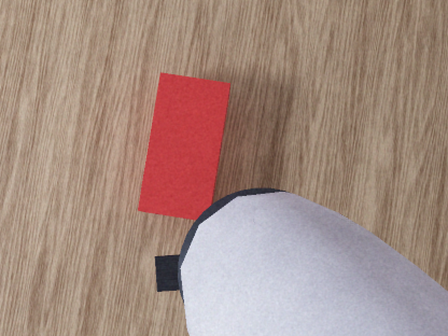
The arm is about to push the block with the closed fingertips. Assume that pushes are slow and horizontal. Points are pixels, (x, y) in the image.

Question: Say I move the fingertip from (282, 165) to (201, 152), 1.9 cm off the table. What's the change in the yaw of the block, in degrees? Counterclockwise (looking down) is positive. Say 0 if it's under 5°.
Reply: 0
